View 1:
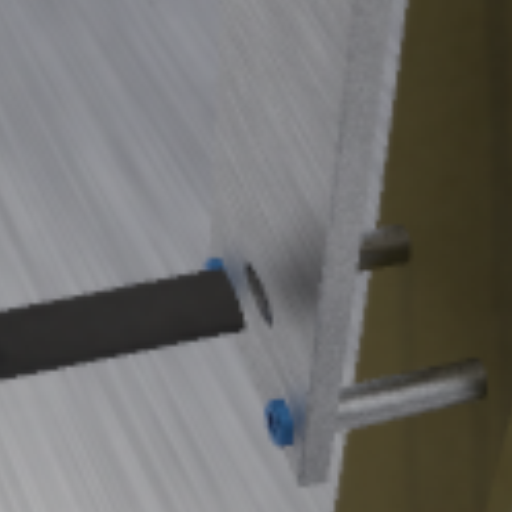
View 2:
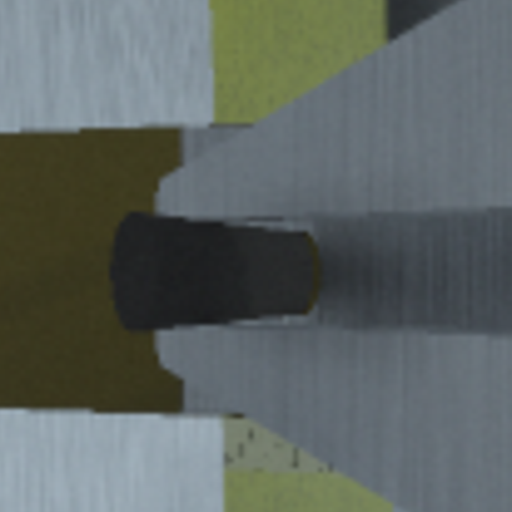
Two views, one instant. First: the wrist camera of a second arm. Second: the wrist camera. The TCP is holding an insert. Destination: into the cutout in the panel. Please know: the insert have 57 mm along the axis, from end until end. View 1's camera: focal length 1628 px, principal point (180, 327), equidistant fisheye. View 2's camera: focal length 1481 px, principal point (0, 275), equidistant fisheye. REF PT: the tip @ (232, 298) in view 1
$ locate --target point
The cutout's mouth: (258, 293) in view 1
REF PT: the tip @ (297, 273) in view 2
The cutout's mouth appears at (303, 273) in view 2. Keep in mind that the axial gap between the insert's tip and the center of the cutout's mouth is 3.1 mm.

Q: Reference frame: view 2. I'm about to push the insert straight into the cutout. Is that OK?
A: Yes. It's lined up and straight, so push it straight in.
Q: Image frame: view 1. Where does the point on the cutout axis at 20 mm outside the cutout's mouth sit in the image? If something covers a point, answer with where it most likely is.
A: (87, 327)
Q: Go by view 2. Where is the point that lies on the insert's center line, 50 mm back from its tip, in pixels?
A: (160, 272)
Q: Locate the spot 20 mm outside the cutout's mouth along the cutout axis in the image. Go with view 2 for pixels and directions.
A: (260, 273)
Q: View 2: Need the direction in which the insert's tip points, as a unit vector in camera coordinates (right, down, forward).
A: [0.42, 0.00, 0.91]
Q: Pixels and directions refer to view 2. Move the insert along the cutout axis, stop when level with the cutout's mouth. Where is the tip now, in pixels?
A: (303, 273)
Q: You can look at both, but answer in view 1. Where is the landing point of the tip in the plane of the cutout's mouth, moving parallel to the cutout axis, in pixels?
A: (258, 293)
